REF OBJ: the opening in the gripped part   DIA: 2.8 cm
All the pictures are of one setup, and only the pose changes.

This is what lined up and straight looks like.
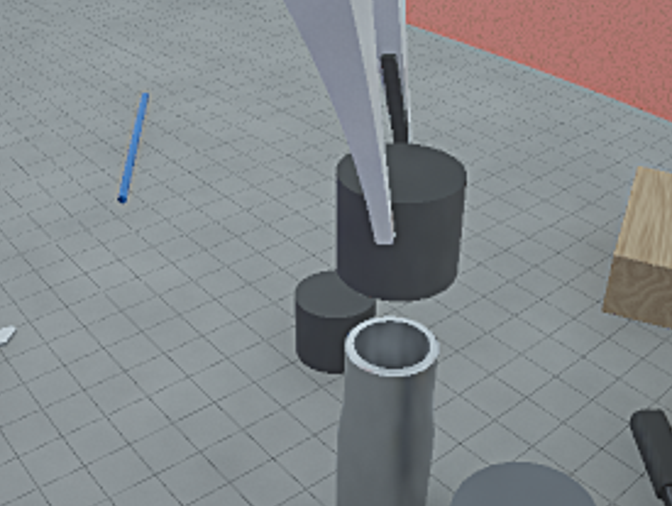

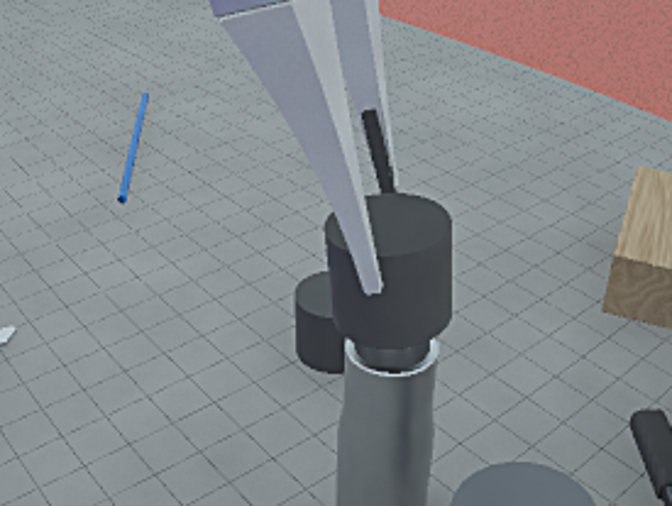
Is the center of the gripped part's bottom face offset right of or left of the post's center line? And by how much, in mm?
Left, 0.3 mm
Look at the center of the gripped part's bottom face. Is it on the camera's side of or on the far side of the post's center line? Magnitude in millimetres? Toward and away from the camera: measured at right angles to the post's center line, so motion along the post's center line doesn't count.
Camera's side, 2.1 mm
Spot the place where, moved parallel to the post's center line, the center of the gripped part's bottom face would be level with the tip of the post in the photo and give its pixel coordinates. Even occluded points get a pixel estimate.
(390, 348)
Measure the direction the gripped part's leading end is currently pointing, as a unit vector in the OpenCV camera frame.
[0.11, 0.86, 0.50]
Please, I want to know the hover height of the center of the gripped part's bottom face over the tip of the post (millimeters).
12.4 mm

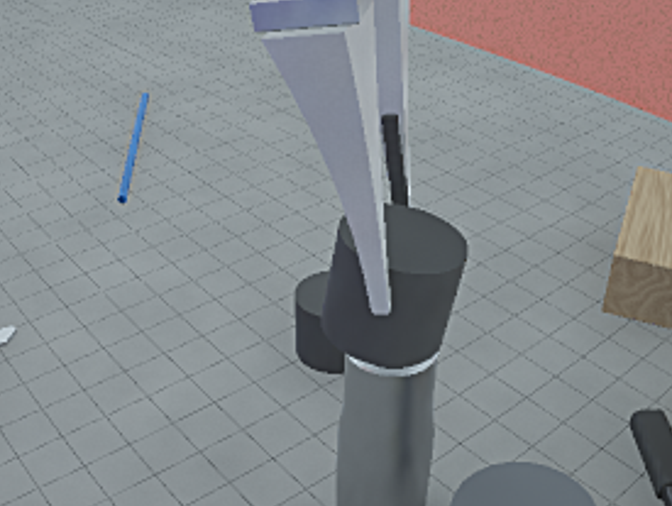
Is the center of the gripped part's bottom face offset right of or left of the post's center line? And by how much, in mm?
Left, 3.1 mm
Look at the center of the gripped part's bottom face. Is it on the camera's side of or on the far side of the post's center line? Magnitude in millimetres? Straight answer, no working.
Camera's side, 11.2 mm
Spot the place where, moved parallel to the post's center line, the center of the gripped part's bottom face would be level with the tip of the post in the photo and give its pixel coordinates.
(379, 369)
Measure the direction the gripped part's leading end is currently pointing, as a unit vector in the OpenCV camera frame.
[-0.13, 0.84, 0.52]
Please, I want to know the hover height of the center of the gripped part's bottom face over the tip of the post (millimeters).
14.1 mm

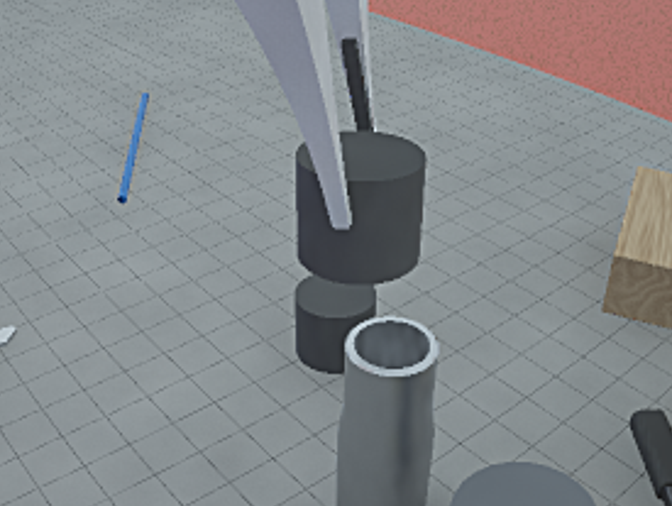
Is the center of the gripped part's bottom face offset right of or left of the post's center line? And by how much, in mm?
Left, 10.4 mm
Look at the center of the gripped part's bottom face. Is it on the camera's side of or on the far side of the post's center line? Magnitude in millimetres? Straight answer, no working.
Far side, 1.0 mm
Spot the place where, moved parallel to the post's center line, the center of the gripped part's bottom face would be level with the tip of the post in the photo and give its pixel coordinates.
(355, 340)
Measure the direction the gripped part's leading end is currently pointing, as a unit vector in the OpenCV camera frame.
[0.01, 0.88, 0.48]
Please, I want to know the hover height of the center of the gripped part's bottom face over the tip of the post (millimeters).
29.5 mm

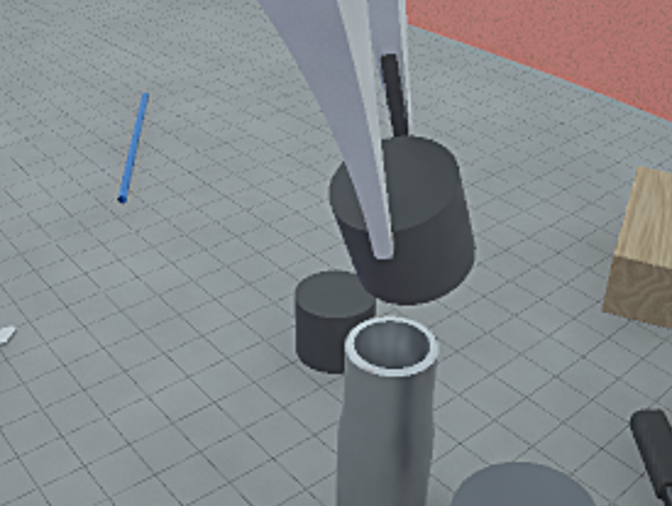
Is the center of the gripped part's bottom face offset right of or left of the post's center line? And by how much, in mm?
Right, 4.8 mm
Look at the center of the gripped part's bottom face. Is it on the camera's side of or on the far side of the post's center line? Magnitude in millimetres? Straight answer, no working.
Far side, 2.0 mm
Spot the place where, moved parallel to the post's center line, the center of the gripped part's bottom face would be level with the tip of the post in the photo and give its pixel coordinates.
(409, 340)
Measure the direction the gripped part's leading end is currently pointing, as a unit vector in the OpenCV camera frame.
[0.30, 0.65, 0.70]
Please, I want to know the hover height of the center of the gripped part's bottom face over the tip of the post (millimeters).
28.7 mm

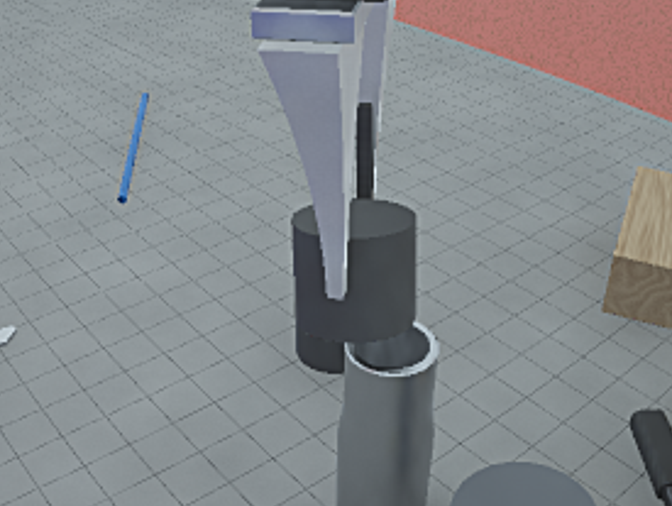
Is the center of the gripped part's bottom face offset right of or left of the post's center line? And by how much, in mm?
Left, 10.5 mm
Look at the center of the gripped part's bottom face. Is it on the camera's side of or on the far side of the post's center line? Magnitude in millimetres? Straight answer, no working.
Camera's side, 3.7 mm
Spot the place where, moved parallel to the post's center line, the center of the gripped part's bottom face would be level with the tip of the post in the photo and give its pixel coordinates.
(354, 350)
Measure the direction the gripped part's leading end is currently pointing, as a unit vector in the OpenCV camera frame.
[0.05, 0.94, 0.34]
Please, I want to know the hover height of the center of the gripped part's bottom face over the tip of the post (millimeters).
12.1 mm

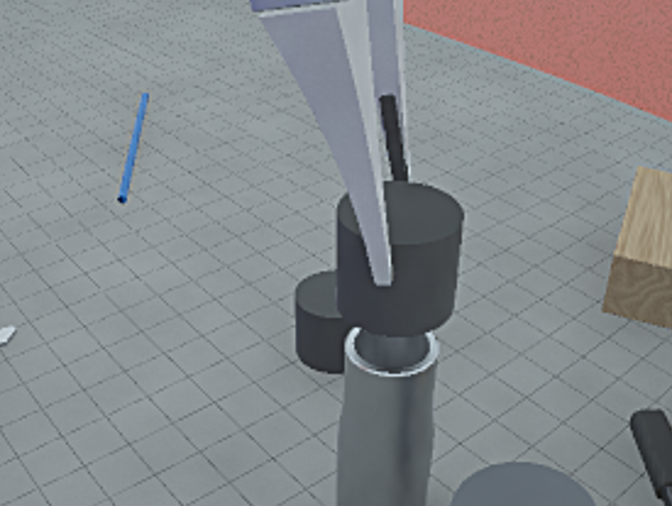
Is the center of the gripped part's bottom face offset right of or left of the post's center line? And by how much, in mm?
0.0 mm
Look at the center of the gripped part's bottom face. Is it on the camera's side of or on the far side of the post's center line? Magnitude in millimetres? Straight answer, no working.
Camera's side, 0.1 mm
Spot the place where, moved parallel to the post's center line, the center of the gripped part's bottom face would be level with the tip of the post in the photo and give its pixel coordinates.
(392, 344)
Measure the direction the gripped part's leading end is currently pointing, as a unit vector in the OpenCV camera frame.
[0.02, 0.85, 0.53]
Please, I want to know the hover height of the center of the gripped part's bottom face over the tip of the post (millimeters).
15.1 mm

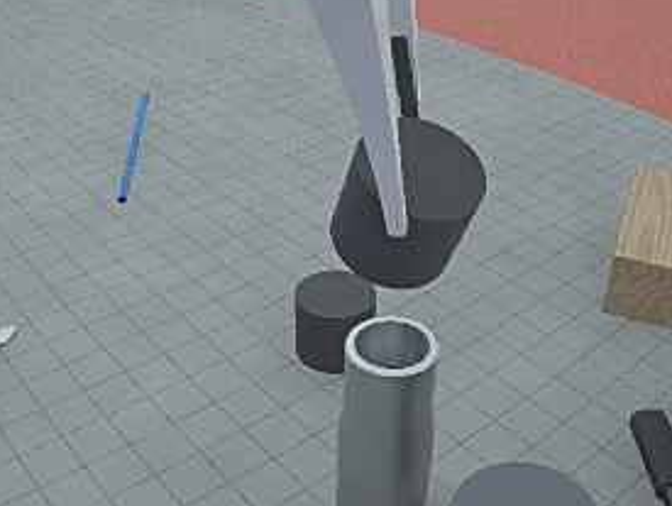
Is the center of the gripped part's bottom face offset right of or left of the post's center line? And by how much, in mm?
Left, 2.0 mm
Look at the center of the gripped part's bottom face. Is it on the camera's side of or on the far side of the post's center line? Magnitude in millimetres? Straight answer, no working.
Far side, 1.7 mm
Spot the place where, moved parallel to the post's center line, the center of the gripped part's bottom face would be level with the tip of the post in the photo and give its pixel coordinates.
(385, 339)
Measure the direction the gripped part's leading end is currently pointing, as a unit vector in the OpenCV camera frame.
[-0.17, 0.59, 0.79]
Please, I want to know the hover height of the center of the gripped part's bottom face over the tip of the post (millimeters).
34.3 mm
